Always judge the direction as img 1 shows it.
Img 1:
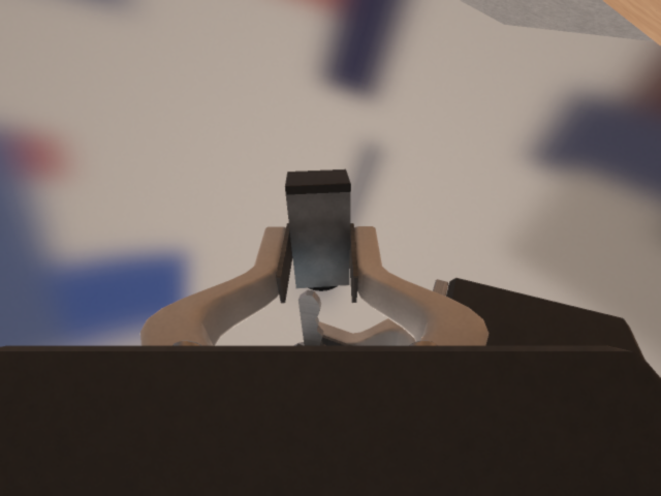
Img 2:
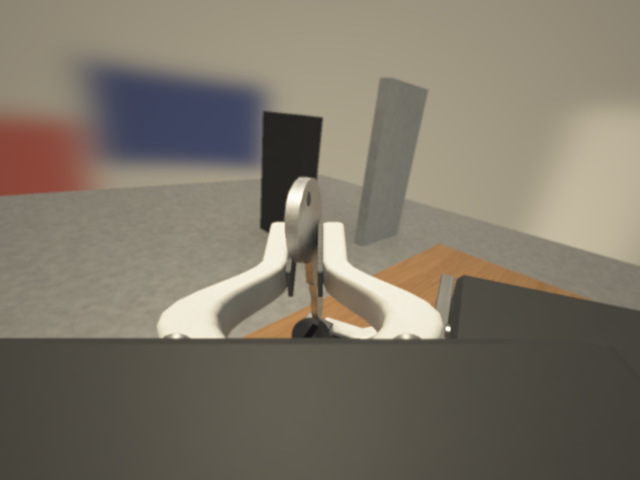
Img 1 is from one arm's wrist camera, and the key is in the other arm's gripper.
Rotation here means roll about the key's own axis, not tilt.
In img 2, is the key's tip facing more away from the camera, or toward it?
Away

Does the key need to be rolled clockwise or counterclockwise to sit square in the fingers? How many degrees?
Clockwise, 13.4°
